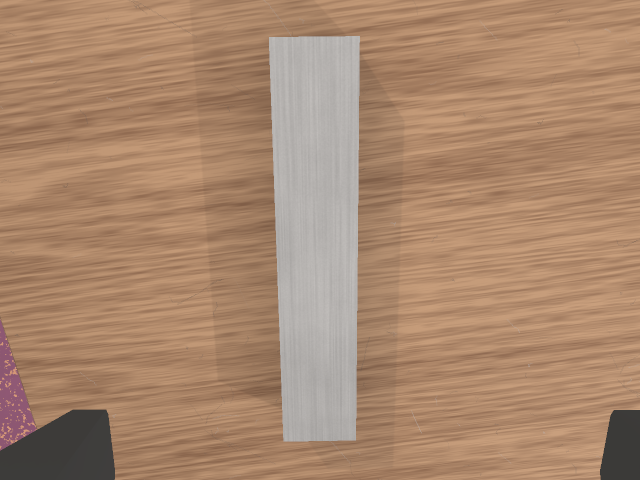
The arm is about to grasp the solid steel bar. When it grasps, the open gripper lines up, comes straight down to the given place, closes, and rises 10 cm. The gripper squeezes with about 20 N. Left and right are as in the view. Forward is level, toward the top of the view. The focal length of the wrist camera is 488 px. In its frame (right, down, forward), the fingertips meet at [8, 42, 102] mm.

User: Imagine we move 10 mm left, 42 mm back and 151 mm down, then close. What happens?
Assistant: It swings in the fingers, since they grip too far from its center of mass.
